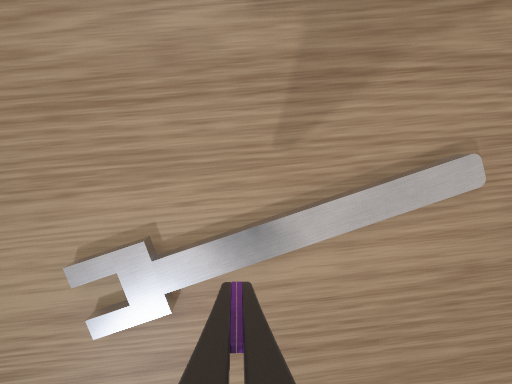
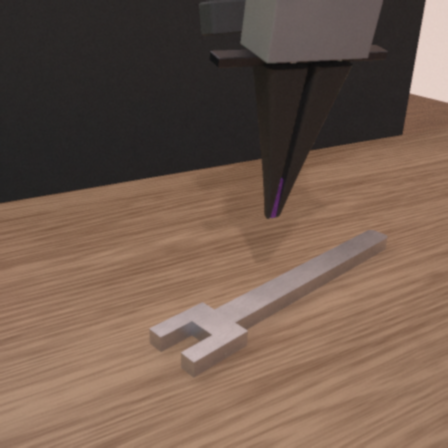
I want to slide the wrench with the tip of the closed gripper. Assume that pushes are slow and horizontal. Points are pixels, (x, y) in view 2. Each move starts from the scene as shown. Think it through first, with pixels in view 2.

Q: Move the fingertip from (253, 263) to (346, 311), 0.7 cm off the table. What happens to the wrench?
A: Center of mass: (284, 290)
Looking along the push, its line passes 1.3 cm left of the center of mass.
Pushing on the left turns it clockwise.
Answer: It slides, and turns clockwise by about 30° (seen from above).

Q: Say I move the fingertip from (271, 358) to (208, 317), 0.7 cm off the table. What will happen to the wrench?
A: Center of mass: (284, 290)
Looking along the push, its line passes 7.5 cm left of the center of mass.
Pushing on the left turns it clockwise.
Answer: It slides, and turns clockwise by about 15° (seen from above).
